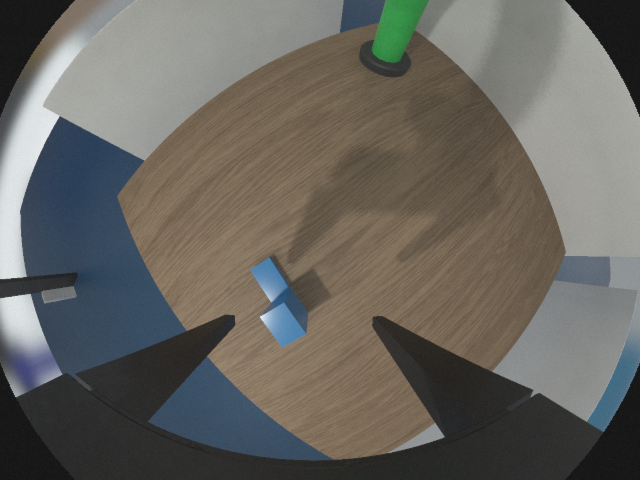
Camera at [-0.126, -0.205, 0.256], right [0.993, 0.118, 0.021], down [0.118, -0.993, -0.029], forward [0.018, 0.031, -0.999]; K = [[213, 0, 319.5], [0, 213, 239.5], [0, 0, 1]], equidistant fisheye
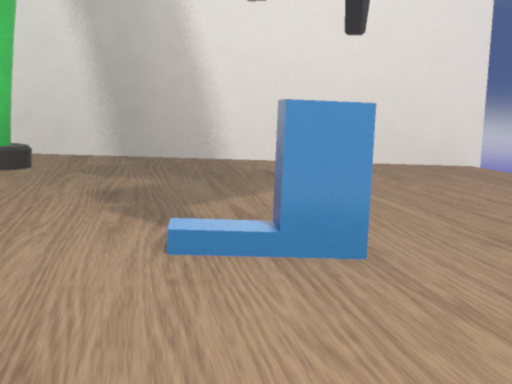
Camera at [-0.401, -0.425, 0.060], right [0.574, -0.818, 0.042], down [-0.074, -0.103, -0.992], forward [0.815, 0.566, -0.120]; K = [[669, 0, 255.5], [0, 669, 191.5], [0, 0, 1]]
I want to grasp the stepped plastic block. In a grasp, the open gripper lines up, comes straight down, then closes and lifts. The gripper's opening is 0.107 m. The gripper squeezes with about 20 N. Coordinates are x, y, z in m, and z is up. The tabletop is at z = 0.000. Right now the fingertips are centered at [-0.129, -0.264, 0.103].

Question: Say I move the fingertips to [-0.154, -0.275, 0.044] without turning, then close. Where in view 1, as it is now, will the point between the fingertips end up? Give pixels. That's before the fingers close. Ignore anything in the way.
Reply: [280, 310]

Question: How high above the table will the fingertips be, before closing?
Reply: 0.044 m

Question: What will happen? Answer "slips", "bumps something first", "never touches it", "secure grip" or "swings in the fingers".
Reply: secure grip

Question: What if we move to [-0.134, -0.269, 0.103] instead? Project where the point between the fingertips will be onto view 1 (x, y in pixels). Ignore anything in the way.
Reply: [294, 329]

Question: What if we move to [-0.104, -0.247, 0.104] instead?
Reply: [338, 306]

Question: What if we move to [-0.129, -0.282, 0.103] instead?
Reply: [300, 344]

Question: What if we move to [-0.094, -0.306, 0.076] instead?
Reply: [337, 357]

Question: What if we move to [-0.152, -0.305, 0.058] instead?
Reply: [278, 342]

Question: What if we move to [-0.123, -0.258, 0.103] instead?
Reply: [311, 317]

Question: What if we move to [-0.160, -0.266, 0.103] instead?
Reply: [261, 320]

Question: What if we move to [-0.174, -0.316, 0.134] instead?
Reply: [232, 391]
